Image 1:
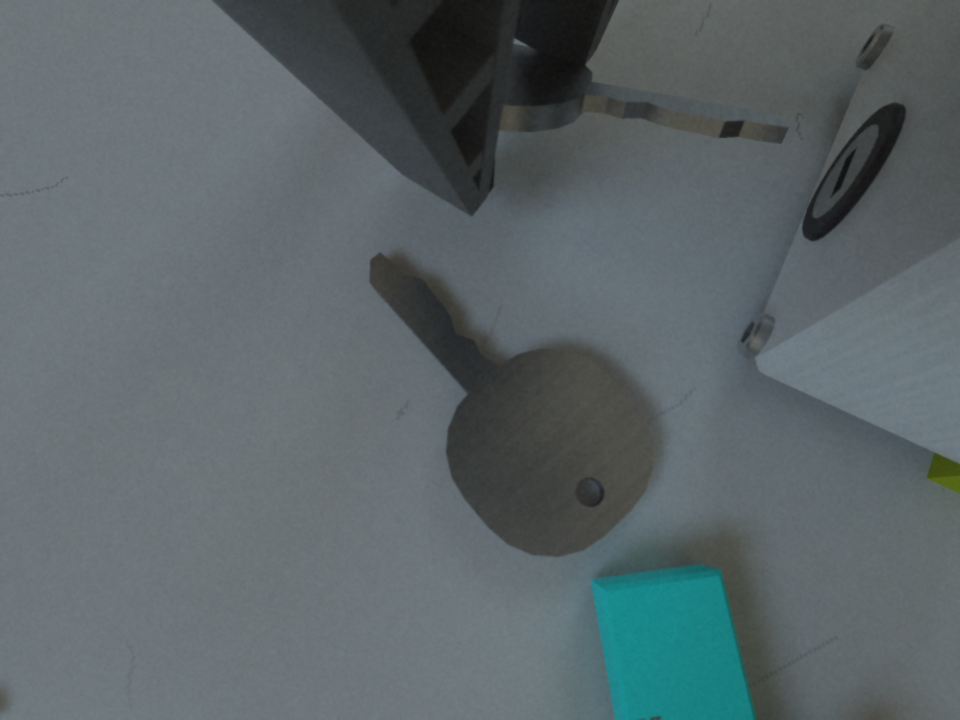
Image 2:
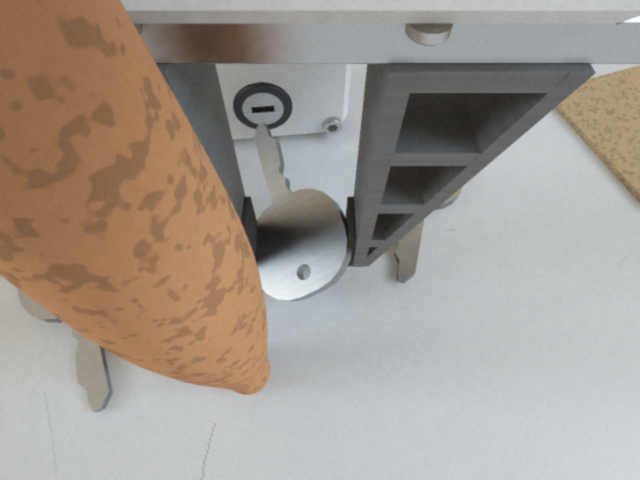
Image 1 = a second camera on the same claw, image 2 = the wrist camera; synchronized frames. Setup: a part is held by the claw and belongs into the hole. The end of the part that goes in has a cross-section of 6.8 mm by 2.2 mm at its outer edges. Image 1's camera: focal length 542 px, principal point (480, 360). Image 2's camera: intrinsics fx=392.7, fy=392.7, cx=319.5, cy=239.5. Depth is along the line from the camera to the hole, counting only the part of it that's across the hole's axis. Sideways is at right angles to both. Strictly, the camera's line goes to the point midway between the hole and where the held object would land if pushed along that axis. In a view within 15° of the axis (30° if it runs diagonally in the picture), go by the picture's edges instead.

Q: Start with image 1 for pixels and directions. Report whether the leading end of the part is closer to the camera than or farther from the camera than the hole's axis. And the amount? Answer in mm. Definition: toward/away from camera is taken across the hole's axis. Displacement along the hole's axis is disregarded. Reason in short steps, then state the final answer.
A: Image 1: leading end at (784, 132), hole at (843, 173)
Image 2: leading end at (262, 125), hole at (263, 109)
Let g be the gap along the axis, d the offset away from image 1's camera, and s the offset downward in image 1
s ≈ -1.9 mm
In image 1 it looks 8.9 mm out along the axis: 0.97 g + 0.23 d = 8.9
In image 2 it looks -0.4 mm across the axis (right is positive): -0.63 d + 0.78 s = -0.4
Solving: g = 9.6 mm, d = -1.7 mm
Final answer: 1.7 mm closer
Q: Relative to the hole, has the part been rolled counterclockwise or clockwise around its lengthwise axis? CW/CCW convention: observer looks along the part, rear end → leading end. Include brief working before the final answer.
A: Across its leading end, its midline runs from (780, 141) to (788, 124)
Matched to the hole, that would run from (780, 138) to (788, 127)
So it's rolled about 30° counterclockwise
Final answer: counterclockwise
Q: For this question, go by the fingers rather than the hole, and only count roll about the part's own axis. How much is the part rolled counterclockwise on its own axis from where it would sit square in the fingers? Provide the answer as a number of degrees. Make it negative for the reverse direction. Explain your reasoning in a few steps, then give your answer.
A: Across its leading end, its midline runs from (780, 141) to (788, 124)
Square in the fingers, that would run from (780, 138) to (788, 127)
So it's rolled about 29° counterclockwise
Final answer: 29
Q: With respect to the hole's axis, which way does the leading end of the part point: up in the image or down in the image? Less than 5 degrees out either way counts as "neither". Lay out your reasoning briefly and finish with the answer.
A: Leading end at (784, 132)
30 mm back along its center line: (564, 92)
If it were straight, that would be at (578, 53)
The difference has a component of 41.8 px down in the image
At about 8.06 px/mm, that's 41.8 / 8.06 = 5.2 mm
Its rear end leans asin(5.2 / 30) = 10° that way, so its leading end points up in the image
Final answer: up
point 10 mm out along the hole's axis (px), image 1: (771, 144)
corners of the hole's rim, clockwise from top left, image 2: (251, 107), (274, 105), (274, 111), (252, 113)
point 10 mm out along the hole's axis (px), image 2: (264, 132)
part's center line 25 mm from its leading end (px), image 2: (283, 194)
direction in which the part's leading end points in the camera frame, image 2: [-0.28, -0.87, 0.41]
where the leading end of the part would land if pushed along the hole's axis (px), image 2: (261, 103)
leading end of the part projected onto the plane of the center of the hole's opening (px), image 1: (855, 160)
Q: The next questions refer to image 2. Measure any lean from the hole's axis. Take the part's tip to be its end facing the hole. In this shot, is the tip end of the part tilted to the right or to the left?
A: It's tilted to the left.
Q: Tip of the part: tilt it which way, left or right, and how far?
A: 11° to the right
